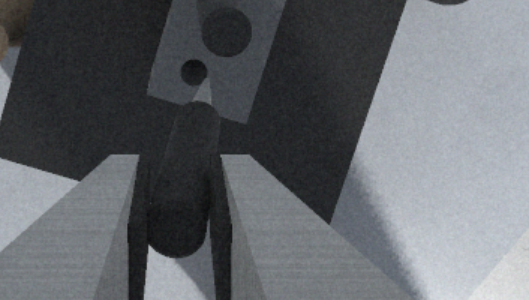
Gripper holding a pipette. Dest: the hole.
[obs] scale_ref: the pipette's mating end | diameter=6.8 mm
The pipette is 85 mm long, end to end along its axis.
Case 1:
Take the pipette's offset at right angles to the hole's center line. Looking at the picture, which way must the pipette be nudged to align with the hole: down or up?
Up

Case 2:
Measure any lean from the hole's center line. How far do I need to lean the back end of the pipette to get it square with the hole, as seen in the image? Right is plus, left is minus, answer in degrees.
5°

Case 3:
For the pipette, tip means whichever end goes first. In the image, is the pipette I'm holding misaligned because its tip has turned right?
Yes

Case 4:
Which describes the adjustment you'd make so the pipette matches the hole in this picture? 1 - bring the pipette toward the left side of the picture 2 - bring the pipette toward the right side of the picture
1

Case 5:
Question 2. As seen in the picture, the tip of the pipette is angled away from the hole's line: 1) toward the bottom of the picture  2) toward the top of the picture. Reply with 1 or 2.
2
